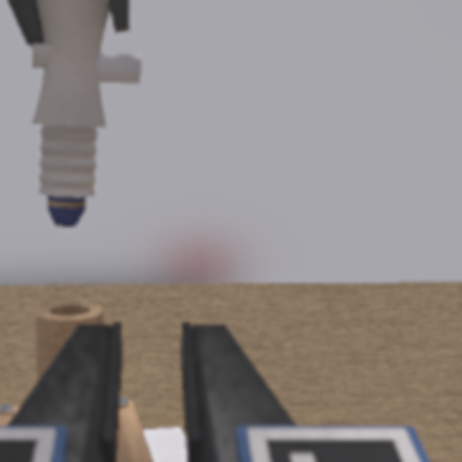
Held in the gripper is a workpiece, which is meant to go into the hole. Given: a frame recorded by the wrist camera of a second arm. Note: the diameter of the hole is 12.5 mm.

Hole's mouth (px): (69, 310)
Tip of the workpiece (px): (65, 225)
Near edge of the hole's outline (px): (69, 316)
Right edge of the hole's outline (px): (90, 309)
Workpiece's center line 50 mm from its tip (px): (72, 54)
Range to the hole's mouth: 23.8 cm
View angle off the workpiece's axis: 82°
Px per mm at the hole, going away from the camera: 0.8
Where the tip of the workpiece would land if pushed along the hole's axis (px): (67, 314)

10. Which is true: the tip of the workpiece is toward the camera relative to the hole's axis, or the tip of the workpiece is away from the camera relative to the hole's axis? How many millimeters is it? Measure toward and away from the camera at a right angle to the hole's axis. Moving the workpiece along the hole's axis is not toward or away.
Hard to tell from this view: probably between 11.0 mm toward and 1.0 mm away. A closer look or another angle would help.

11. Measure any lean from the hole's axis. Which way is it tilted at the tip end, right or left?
left
